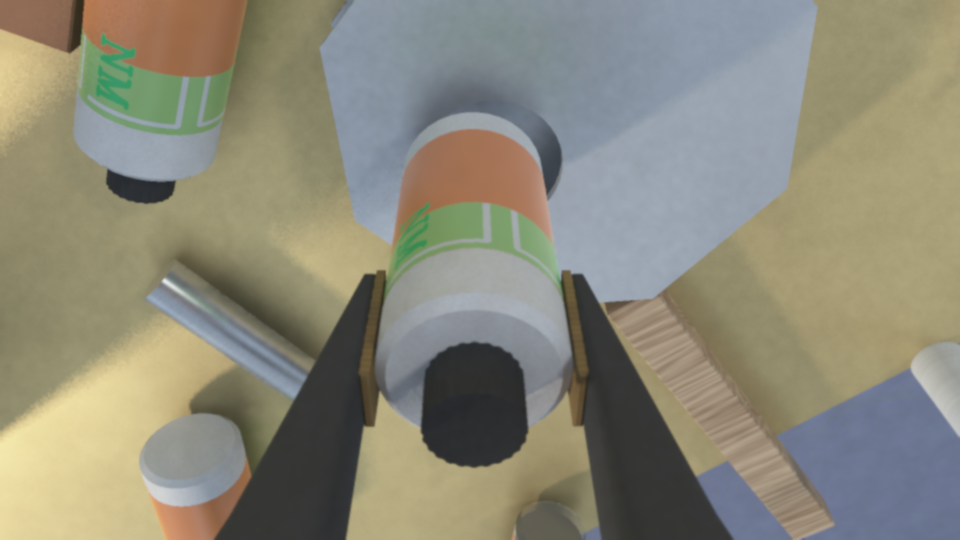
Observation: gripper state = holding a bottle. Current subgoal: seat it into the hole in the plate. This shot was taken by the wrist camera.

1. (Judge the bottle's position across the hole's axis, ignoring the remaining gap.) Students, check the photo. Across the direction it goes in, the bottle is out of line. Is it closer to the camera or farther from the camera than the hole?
Closer
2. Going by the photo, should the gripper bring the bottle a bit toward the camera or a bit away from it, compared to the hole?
A bit away from the camera, 3 mm.
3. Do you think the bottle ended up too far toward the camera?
Yes
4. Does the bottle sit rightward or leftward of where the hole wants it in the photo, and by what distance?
Leftward, 5 mm
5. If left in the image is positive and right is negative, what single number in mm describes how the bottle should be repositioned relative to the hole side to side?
-5 mm
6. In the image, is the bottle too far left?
Yes
